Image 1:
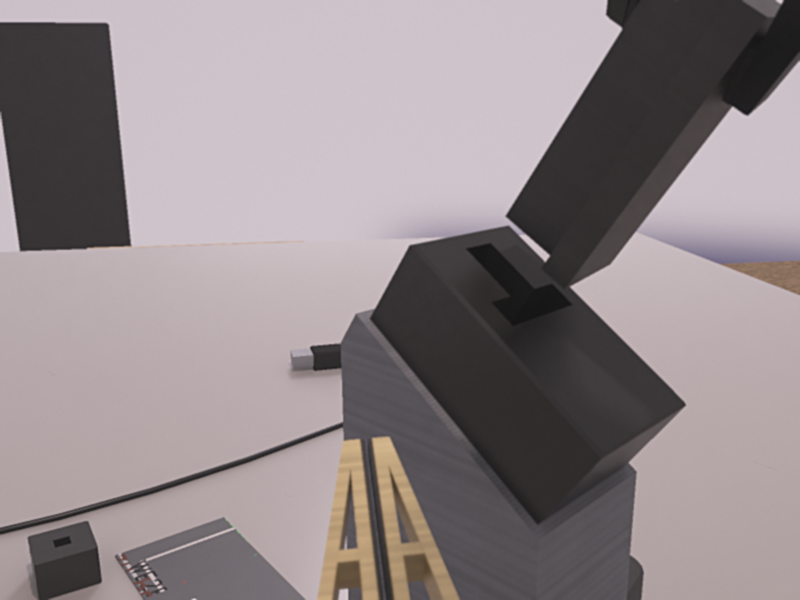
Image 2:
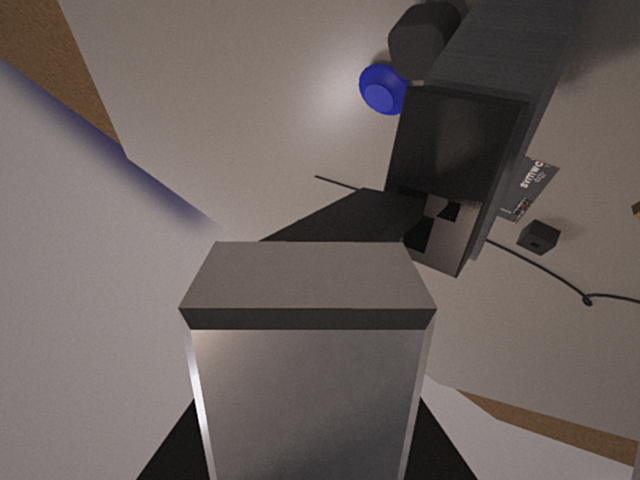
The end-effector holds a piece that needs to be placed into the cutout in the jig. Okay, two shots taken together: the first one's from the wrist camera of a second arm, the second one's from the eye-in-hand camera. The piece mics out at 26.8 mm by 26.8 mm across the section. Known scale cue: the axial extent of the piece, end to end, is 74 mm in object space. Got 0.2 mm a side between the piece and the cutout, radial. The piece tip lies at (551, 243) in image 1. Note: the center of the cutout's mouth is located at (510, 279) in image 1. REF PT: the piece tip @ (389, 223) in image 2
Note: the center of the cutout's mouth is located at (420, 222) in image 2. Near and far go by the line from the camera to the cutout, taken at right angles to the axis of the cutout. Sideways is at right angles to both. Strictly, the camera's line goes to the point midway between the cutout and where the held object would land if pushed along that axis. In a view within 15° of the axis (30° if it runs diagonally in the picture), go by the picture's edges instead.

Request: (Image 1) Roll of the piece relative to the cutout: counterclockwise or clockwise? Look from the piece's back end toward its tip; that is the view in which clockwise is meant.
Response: counterclockwise
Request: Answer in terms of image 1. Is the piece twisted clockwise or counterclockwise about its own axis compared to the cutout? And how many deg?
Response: 7° counterclockwise
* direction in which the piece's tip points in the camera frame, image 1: [-0.39, 0.70, 0.60]
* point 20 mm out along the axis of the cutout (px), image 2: (403, 238)
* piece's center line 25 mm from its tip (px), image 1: (602, 169)
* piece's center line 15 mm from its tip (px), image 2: (373, 235)
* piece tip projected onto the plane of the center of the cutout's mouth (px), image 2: (398, 215)
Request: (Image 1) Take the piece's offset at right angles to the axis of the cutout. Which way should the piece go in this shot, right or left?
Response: It should go left.
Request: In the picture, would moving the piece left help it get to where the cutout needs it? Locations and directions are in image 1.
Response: Yes
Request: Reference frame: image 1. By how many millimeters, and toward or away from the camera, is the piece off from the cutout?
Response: 9.5 mm away from the camera.
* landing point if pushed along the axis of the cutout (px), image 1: (531, 271)
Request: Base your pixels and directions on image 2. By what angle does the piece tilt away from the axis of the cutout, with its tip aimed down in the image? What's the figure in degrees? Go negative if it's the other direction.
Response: 0
